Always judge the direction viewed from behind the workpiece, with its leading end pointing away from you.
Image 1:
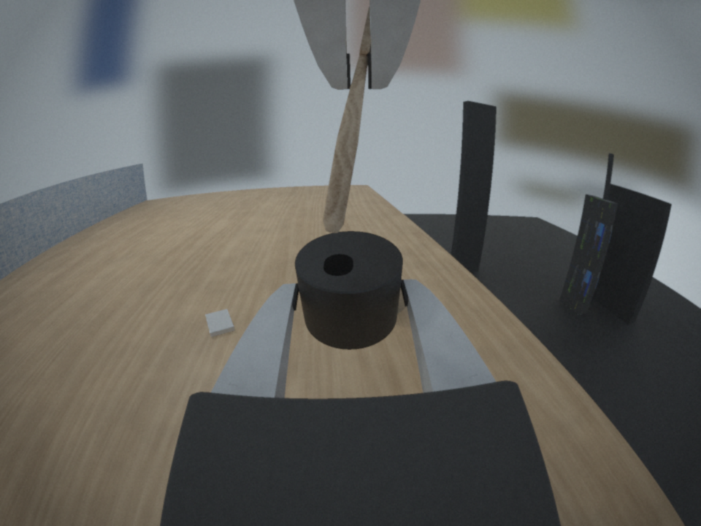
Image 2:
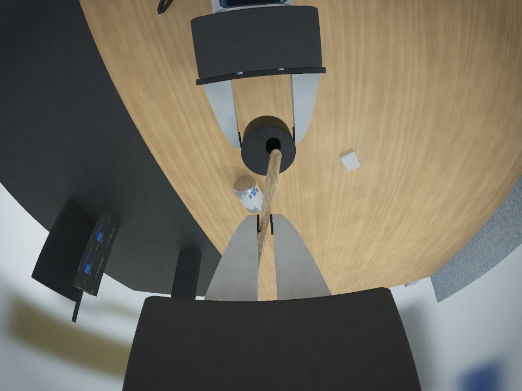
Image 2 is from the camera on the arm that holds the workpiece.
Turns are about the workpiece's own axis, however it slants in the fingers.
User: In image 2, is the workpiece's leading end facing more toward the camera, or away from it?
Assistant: Away
